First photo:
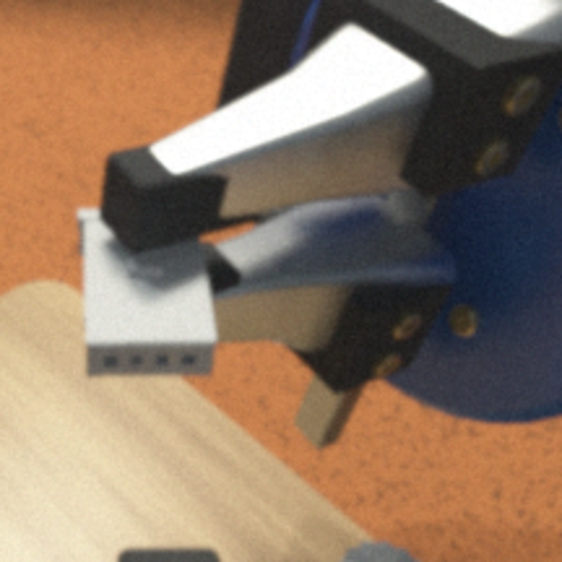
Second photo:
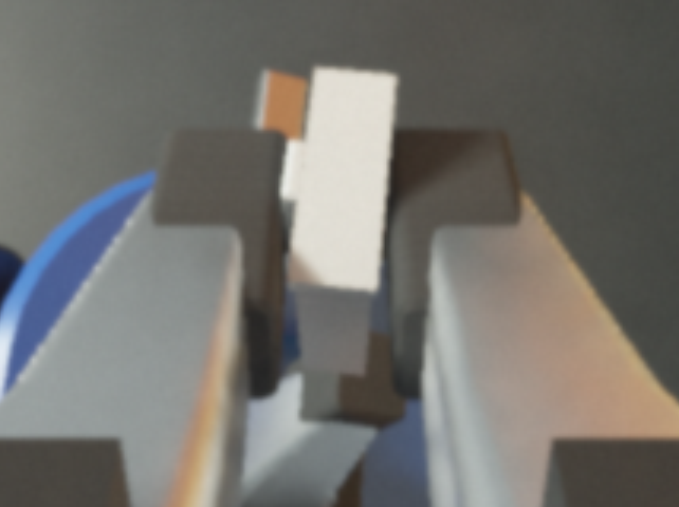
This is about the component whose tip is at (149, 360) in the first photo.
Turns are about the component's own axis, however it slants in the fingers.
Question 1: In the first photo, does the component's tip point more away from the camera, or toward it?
toward
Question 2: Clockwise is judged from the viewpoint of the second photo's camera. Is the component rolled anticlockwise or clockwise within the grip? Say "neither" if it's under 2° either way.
clockwise
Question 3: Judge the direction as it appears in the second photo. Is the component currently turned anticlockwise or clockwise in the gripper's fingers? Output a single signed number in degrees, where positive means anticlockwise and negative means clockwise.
-6
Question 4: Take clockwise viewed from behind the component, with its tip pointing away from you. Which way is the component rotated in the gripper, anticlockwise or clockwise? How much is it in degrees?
6° clockwise
